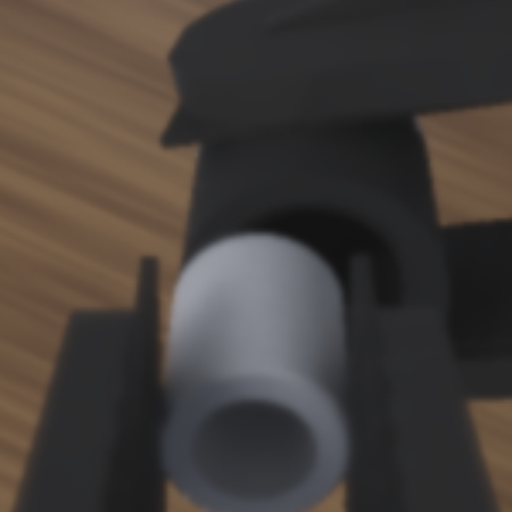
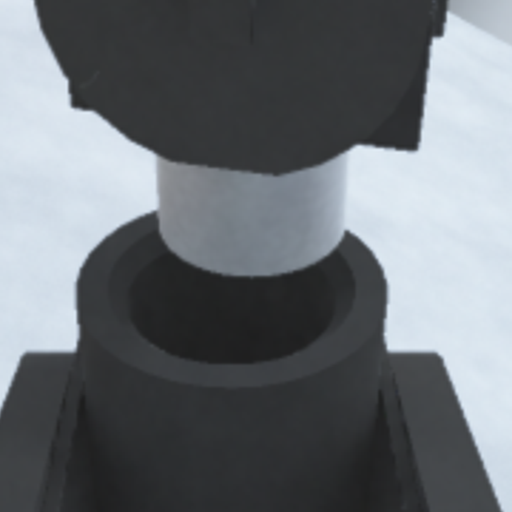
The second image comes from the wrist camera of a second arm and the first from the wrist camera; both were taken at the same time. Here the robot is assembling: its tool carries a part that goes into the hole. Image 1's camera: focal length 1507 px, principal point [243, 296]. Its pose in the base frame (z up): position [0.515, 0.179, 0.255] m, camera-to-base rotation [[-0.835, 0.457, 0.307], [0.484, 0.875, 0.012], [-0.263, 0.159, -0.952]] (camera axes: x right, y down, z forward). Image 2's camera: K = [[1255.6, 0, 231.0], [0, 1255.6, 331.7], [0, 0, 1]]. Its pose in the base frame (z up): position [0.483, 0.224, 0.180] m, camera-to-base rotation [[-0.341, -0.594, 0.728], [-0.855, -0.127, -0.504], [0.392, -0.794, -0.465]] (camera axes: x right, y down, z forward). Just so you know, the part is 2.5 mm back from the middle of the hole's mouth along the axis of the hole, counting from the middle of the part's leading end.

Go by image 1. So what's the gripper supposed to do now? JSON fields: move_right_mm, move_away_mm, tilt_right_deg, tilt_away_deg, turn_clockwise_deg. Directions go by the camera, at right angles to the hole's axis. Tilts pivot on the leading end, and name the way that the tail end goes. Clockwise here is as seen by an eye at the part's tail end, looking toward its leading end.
{"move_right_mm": 4.1, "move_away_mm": 0.4, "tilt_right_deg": -1, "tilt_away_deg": -1, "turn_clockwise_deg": 0}
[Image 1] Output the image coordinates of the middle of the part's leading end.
[257, 309]
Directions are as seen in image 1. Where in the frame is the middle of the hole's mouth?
[312, 298]
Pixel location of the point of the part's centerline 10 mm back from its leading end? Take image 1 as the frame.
[256, 385]
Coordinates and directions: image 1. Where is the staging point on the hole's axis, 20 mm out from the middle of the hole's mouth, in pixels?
[313, 455]
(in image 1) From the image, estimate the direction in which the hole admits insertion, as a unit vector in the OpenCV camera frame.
[0.04, -0.51, 0.86]
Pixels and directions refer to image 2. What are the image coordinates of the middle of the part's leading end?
[252, 219]
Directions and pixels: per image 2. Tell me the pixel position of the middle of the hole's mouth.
[231, 283]
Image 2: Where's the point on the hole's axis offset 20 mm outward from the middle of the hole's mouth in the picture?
[231, 1]
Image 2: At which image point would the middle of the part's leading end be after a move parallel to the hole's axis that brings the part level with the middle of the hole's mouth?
[251, 249]
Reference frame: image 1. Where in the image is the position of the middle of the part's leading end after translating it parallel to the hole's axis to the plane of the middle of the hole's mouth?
[258, 292]
